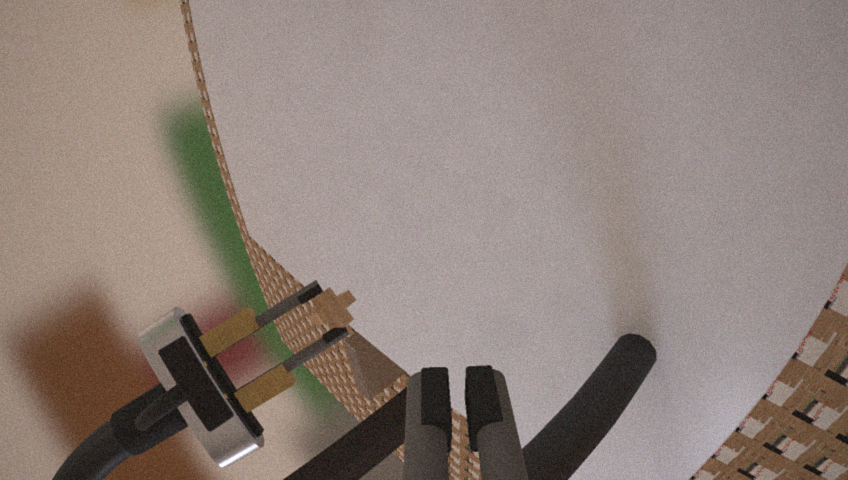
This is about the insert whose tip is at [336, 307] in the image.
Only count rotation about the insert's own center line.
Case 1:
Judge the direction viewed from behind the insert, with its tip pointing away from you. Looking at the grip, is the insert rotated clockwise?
yes
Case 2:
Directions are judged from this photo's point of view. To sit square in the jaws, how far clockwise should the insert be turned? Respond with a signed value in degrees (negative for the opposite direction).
6
